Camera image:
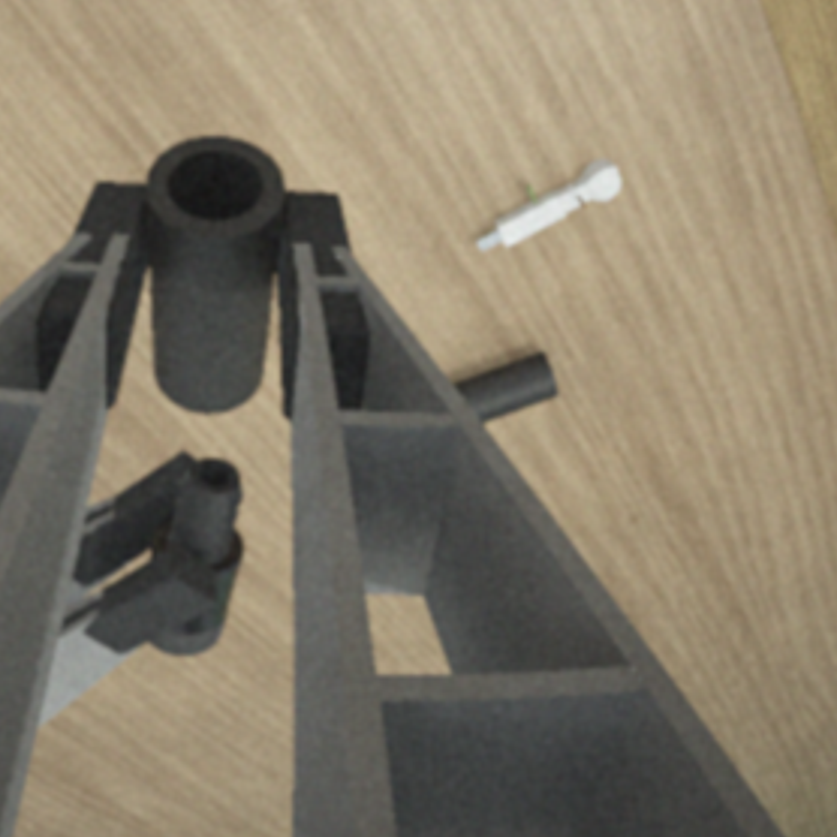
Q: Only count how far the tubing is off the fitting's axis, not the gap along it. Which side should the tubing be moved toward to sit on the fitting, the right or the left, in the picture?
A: right
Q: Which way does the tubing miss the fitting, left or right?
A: left
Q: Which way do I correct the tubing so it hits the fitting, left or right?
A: right
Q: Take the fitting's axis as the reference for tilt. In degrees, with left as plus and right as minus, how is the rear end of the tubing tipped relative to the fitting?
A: +4.3°
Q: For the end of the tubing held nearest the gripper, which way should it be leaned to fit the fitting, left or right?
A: right
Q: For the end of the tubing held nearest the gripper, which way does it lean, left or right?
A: left
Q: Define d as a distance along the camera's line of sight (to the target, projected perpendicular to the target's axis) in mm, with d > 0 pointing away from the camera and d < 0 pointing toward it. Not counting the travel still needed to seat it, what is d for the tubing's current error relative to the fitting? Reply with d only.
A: -4.2
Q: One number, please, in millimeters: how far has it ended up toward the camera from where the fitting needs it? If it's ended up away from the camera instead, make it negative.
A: +4.2 mm
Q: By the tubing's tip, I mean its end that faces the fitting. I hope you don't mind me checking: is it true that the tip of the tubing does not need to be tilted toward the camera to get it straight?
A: No
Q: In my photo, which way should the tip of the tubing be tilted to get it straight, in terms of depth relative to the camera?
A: Toward the camera
